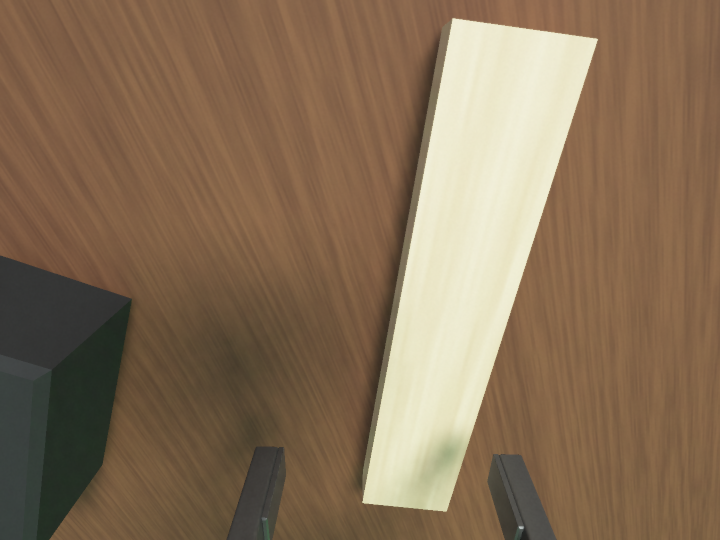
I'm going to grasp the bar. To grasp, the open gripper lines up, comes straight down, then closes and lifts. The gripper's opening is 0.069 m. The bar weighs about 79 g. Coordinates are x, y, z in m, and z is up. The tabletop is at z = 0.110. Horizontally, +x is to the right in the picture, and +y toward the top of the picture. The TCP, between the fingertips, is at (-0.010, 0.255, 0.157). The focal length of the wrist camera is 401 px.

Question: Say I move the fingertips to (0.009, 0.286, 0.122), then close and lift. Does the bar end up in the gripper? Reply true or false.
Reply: true

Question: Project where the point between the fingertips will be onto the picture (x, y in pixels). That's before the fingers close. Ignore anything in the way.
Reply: (435, 328)

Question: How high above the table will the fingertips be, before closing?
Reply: 0.012 m

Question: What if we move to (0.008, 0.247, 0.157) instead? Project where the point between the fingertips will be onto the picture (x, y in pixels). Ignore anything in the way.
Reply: (441, 480)
